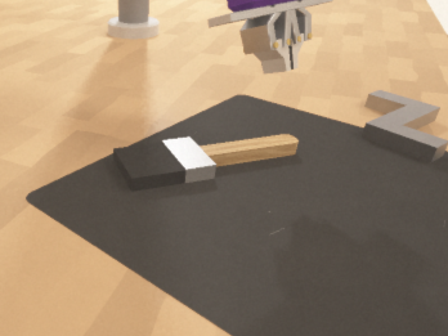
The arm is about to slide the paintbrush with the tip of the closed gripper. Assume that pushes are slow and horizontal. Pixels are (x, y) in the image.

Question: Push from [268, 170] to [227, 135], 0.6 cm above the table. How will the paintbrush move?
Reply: It slides, and turns counterclockwise by about 40° (seen from above).
